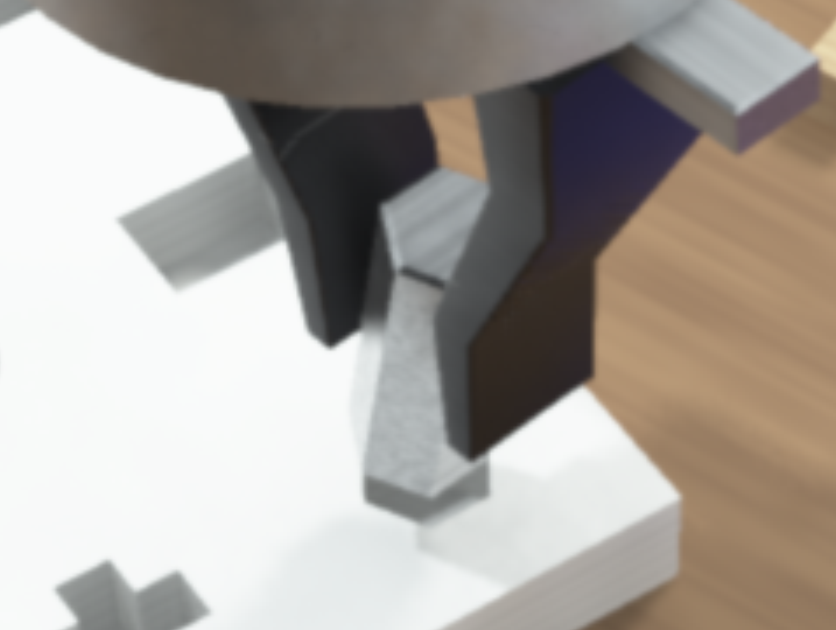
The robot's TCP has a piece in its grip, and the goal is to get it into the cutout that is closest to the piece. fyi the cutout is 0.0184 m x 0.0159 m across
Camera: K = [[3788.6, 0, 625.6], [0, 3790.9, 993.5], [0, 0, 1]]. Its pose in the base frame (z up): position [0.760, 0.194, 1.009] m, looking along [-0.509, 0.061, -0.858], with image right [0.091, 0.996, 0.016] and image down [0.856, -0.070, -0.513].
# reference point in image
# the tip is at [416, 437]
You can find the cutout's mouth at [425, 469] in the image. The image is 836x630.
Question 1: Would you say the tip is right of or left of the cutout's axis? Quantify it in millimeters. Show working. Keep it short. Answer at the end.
Tip at [416, 437], cutout at [425, 469]
Gap along the axis ≈ 11.1 mm
Pushed straight in, it lands at [419, 495]
Its miss has a component of 7.9 px left
Scale that way ≈ 8.15 px/mm
Offset = 7.9 / 8.15 = 1.0 mm
Final answer: 1.0 mm left

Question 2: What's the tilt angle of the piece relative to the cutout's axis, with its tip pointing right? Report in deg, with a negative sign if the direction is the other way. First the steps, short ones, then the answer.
Tip at [416, 437]
30 mm back along its center line: [443, 299]
If it were straight, that would be at [408, 268]
The difference has a component of 33.9 px right
At about 8.85 px/mm, that's 33.9 / 8.85 = 3.8 mm
Its top leans asin(3.8 / 30) = 7° that way, so its tip points left
Final answer: -7

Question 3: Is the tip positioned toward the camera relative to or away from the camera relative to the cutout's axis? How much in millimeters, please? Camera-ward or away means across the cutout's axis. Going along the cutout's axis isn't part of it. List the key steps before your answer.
Tip at [416, 437], cutout at [425, 469]
Gap along the axis ≈ 11.1 mm
Pushed straight in, it lands at [419, 495]
Its miss has a component of 25.4 px toward the camera
Scale that way ≈ 6.43 px/mm
Offset = 25.4 / 6.43 = 4.0 mm
Final answer: 4.0 mm toward

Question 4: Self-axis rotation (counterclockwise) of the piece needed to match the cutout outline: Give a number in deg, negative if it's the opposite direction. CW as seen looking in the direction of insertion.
-8

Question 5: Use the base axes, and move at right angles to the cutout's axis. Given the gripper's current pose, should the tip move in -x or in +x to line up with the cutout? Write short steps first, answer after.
Move right ≈ 1.0 mm, along [0.03, 1.00, 0.00]
Move away from the camera ≈ 4.0 mm, along [-1.00, 0.03, 0.00]
x: 1.0 × 0.03 + 4.0 × -1.0 = -4.0 mm
Final answer: -x

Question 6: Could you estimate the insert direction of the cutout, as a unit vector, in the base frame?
[0.00, 0.00, -1.00]

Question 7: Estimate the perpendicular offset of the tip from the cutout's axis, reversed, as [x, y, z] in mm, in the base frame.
[-3.9, 1.1, 0.0]

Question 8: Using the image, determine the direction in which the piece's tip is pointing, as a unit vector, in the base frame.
[-0.15, -0.12, -0.98]

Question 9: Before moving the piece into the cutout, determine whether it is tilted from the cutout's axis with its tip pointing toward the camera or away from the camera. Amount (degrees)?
8° away

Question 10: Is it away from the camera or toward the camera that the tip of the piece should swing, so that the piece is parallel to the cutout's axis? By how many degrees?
8° toward

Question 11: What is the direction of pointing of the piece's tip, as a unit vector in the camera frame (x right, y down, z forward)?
[-0.15, 0.39, 0.91]

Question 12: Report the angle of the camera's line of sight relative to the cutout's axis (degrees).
39
